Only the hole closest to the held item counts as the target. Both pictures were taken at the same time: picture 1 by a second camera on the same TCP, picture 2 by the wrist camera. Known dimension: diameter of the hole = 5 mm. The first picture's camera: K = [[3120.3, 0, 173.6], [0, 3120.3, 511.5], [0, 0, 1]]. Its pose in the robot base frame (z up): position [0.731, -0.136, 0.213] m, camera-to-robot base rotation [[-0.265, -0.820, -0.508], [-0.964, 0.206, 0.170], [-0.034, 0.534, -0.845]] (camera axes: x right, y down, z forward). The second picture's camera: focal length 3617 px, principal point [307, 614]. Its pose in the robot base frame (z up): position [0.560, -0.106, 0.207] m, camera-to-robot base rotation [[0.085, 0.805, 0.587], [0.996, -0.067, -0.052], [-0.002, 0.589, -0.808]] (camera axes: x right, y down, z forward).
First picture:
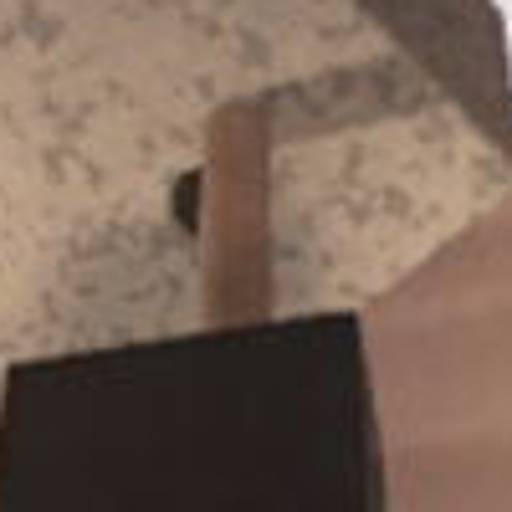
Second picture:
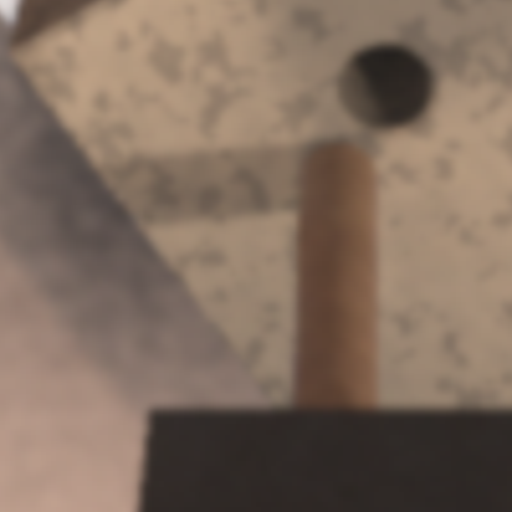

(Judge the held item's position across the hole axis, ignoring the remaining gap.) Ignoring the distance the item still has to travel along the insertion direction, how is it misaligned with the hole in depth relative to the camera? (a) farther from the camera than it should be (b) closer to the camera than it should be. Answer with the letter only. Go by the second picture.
a
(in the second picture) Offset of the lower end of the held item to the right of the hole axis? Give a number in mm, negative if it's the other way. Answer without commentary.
-3
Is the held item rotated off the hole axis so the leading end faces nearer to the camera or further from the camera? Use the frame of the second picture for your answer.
Further
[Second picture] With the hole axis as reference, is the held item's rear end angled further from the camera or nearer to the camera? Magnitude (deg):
Nearer, 2°
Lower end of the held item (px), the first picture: [236, 129]
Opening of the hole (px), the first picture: [211, 204]
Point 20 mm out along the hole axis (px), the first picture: [202, 363]
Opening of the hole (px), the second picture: [385, 90]
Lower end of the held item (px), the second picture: [338, 174]
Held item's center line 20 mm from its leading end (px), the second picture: [335, 365]
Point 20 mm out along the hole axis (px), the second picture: [392, 289]
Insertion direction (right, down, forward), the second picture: [0.00, -0.59, 0.81]
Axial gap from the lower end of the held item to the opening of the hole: 0 mm
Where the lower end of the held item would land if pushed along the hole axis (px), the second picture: [338, 172]
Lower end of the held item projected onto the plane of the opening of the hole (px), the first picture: [236, 128]
